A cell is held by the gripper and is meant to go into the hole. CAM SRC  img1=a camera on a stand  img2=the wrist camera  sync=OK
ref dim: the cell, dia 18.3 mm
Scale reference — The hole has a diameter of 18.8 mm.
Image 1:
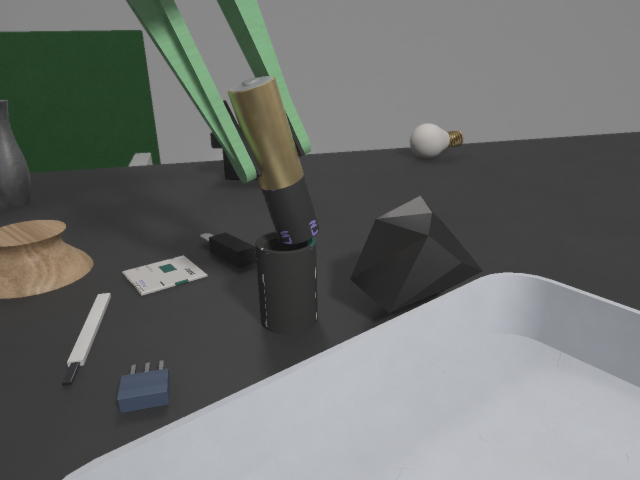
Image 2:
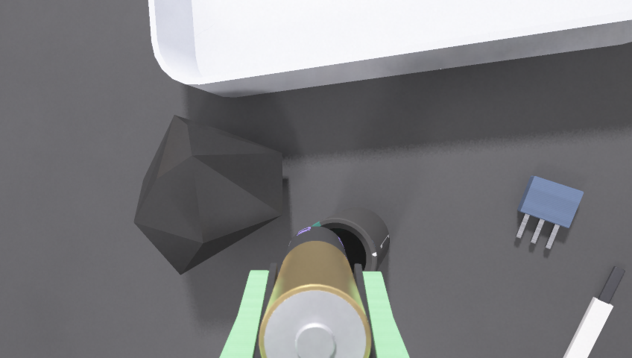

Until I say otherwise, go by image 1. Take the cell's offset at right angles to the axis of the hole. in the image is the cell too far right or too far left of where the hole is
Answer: too far right
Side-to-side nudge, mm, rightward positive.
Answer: -6 mm
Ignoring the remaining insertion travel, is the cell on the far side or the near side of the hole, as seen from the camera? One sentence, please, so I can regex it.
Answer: It is on the far side.
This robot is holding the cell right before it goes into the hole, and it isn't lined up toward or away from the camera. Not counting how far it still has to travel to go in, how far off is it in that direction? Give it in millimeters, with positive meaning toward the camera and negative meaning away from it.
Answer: -2 mm
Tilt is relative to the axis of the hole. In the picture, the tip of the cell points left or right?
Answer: right
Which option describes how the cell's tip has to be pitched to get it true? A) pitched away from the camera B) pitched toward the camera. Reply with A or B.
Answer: B
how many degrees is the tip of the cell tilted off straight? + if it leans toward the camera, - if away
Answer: -7°
